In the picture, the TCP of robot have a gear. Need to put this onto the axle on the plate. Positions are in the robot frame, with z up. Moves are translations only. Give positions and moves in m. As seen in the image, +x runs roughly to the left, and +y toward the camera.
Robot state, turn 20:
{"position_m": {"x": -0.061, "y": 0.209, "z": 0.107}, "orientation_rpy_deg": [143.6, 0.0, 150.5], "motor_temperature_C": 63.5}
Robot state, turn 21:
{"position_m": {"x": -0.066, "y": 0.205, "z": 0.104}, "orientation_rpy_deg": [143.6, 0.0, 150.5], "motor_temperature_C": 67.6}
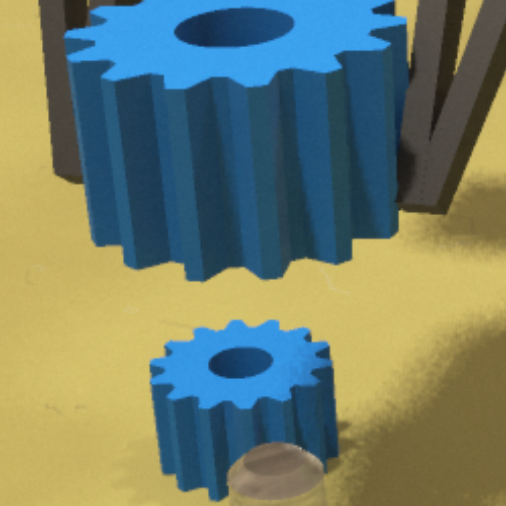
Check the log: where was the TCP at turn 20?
{"x": -0.061, "y": 0.209, "z": 0.107}
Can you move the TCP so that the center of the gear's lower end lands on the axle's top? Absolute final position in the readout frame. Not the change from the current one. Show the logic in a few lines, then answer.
Now at {"x": -0.066, "y": 0.205, "z": 0.104}
Move by {"x": 0.000, "y": 0.000, "z": -0.032}
x: -0.066 + 0.000 = -0.066
y: 0.205 + 0.000 = 0.205
z: 0.104 - 0.032 = 0.072
=> {"x": -0.066, "y": 0.205, "z": 0.072}
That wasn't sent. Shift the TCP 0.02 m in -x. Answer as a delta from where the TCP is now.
{"x": -0.020, "y": 0.000, "z": 0.000}
